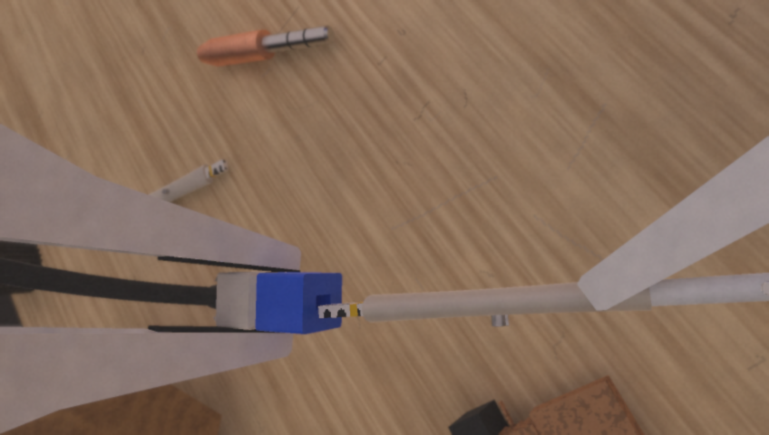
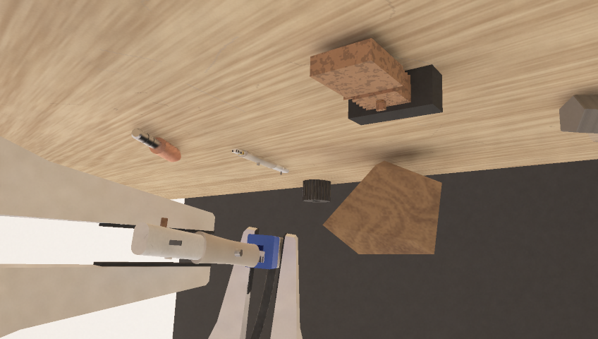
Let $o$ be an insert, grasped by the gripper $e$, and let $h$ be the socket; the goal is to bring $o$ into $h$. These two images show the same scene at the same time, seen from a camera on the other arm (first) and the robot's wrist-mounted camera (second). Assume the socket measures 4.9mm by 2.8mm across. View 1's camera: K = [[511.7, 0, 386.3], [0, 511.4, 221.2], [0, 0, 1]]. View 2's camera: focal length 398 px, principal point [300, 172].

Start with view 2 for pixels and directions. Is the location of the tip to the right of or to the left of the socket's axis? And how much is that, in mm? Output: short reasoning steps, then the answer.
Tip at [261, 257], socket at [259, 251]
Gap along the axis ≈ 1.8 mm
Pushed straight in, it lands at [262, 256]
Its miss has a component of 3.3 px to the right
Scale that way ≈ 2.41 px/mm
Offset = 3.3 / 2.41 = 1.4 mm
Answer: 1.4 mm right
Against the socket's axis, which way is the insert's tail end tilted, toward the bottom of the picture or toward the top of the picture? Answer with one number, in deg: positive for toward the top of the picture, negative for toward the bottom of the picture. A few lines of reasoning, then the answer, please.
Tip at [261, 257]
50 mm back along its center line: [207, 248]
If it were straight, that would be at [221, 258]
The difference has a component of 9.9 px toward the top of the picture
At about 3.64 px/mm, that's 9.9 / 3.64 = 2.7 mm
Its tail end leans asin(2.7 / 50) = 3° that way, so its tip points toward the bottom of the picture
Answer: 3
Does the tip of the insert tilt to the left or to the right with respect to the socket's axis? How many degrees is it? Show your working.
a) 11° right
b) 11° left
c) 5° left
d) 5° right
Tip at [261, 257]
50 mm back along its center line: [207, 248]
If it were straight, that would be at [221, 258]
The difference has a component of 15.0 px to the left
At about 3.43 px/mm, that's 15.0 / 3.43 = 4.4 mm
Its tail end leans asin(4.4 / 50) = 5° that way, so its tip points to the right
Answer: d
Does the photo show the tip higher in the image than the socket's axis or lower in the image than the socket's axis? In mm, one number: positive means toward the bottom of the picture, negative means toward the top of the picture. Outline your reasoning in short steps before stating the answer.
Tip at [261, 257], socket at [259, 251]
Gap along the axis ≈ 1.8 mm
Pushed straight in, it lands at [262, 256]
Its miss has a component of 5.6 px toward the bottom of the picture
Scale that way ≈ 2.51 px/mm
Offset = 5.6 / 2.51 = 2.2 mm
Answer: 2.2
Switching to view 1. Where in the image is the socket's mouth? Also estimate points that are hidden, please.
[323, 302]
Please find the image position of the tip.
[324, 311]
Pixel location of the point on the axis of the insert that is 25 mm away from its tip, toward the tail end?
[448, 304]
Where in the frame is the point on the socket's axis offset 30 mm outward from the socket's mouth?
[468, 309]
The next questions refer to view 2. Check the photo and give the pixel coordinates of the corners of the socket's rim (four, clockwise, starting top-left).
[256, 244], [263, 245], [262, 257], [255, 257]
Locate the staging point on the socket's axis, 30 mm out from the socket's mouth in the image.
[238, 250]
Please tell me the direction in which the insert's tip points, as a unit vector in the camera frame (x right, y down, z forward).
[0.22, 0.25, 0.94]
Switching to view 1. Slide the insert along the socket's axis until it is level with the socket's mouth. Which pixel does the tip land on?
[317, 310]
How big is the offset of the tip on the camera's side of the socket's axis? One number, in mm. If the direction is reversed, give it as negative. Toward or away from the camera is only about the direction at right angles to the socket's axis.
1.9
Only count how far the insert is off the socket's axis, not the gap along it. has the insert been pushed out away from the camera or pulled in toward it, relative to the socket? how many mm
pulled in toward the camera, 1.9 mm
